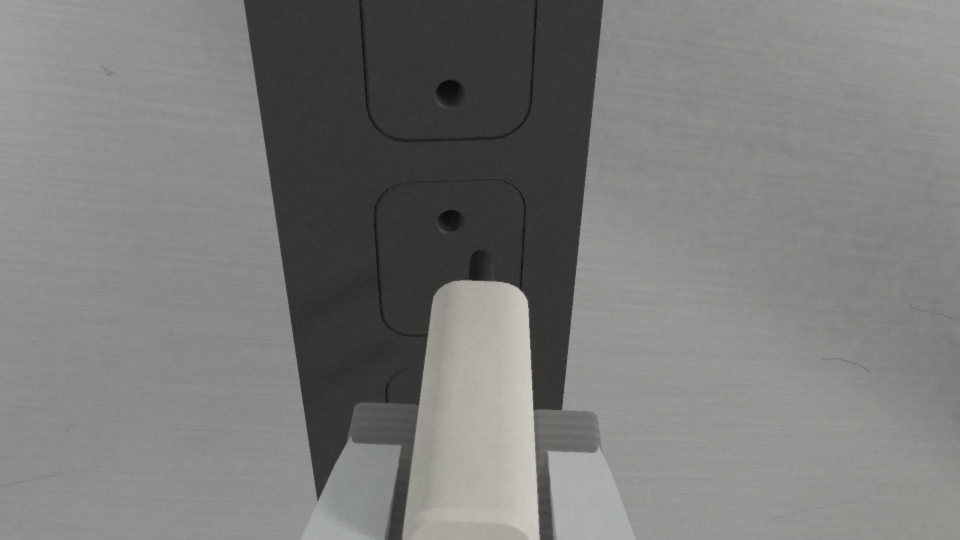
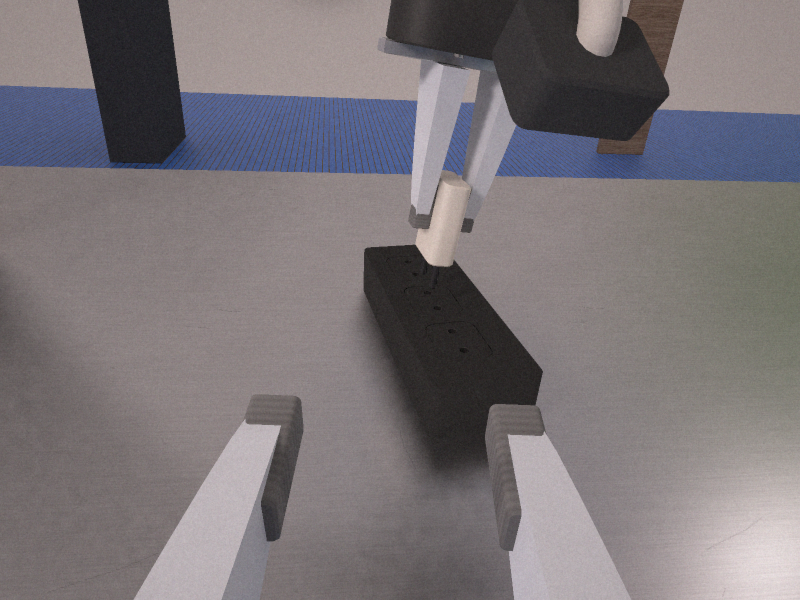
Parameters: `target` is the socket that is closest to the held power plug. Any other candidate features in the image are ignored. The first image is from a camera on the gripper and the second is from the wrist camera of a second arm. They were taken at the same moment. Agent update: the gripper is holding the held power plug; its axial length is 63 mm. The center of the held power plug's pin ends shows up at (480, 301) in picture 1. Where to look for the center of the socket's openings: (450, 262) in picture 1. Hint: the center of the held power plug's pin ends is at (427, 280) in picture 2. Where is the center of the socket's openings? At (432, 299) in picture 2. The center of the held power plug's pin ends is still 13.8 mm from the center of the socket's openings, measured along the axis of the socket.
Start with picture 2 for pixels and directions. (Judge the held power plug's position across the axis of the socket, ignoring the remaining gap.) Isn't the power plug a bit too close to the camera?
Yes

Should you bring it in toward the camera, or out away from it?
Out away from it

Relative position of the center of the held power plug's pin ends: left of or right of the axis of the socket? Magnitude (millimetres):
Left, 4.2 mm

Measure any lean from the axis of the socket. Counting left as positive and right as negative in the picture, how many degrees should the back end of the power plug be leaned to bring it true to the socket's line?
7.2°

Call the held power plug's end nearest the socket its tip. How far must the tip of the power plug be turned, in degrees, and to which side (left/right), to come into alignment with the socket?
7.2 degrees, right

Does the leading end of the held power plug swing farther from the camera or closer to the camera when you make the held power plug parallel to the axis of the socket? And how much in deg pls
Farther, 3.0 degrees

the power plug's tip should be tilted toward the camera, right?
no
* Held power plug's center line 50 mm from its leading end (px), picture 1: (471, 519)
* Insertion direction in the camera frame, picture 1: [-0.11, -0.54, 0.83]
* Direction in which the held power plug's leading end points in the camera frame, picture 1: [0.02, -0.55, 0.83]
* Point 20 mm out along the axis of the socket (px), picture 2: (435, 270)
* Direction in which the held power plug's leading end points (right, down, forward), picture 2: [-0.18, 0.88, 0.45]
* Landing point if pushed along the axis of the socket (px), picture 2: (425, 300)
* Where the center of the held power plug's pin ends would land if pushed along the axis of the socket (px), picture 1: (472, 261)

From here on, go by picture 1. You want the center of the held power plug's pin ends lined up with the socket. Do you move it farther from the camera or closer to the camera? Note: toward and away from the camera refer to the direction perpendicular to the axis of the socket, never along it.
Closer

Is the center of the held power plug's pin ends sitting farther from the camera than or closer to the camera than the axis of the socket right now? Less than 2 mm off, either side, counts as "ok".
ok
